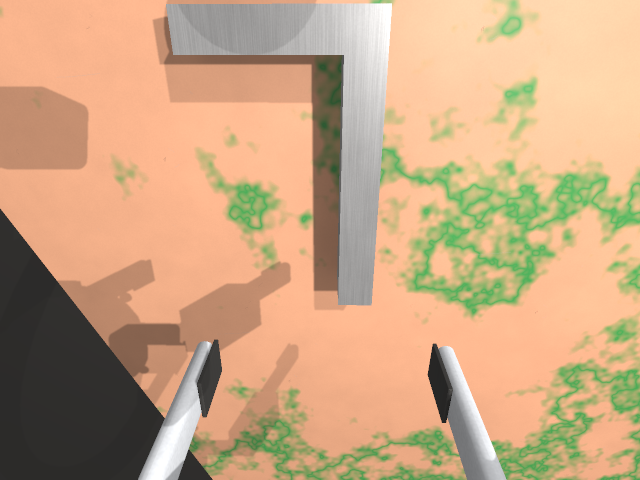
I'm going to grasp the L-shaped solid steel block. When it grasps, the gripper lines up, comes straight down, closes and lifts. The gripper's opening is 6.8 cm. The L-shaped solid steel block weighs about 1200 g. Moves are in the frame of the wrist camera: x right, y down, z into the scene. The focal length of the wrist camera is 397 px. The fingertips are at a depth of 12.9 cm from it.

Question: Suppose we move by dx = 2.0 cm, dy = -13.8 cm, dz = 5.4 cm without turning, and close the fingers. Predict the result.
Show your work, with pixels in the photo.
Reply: Open fingertips: (292, 23) and (440, 24)
Their height above the table: 1.9 cm
Way in: a finger hits the L-shaped solid steel block at (289, 38).
Answer: A finger hits the L-shaped solid steel block on the way in.

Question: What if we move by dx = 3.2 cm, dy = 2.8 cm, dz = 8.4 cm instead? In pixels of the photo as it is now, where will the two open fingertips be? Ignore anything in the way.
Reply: (319, 361) and (446, 364)

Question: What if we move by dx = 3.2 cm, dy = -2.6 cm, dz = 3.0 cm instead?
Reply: (319, 268) and (490, 271)

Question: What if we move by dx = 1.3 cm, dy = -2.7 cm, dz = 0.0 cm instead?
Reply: (259, 272) and (468, 276)

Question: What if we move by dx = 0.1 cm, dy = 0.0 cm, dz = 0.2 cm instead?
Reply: (225, 352) and (430, 357)

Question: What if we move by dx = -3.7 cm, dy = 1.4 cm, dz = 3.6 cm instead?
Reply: (153, 364) and (316, 367)

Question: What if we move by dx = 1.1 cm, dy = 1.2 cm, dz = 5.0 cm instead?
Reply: (271, 348) and (422, 351)

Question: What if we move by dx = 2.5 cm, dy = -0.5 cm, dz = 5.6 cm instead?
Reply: (304, 309) and (450, 311)

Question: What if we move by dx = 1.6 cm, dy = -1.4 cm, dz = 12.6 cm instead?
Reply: (294, 276) and (400, 278)
